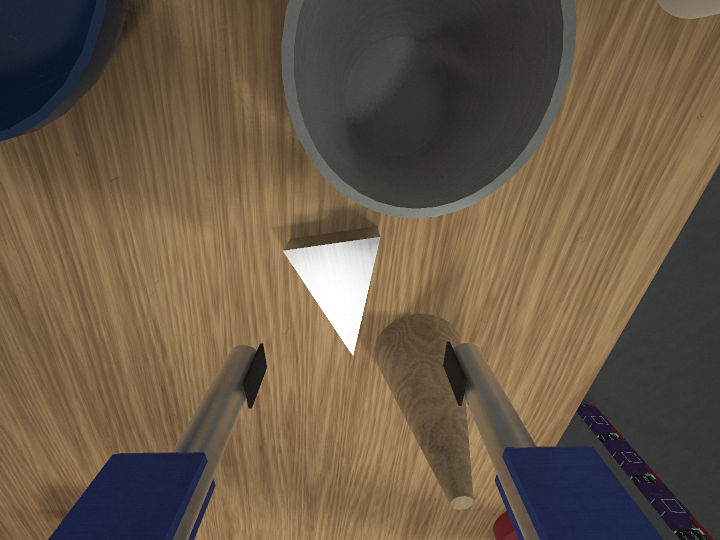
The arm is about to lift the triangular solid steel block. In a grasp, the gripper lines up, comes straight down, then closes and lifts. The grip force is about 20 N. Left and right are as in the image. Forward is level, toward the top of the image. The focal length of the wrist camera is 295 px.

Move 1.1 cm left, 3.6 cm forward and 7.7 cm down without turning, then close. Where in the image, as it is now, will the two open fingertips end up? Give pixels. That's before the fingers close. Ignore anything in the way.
(275, 214) and (395, 213)

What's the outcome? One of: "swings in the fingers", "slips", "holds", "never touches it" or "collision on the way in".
never touches it

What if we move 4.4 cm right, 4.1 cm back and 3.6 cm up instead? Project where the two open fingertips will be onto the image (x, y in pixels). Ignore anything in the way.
(385, 523) and (589, 519)

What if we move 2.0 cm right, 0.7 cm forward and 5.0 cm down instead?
(328, 281) and (458, 280)
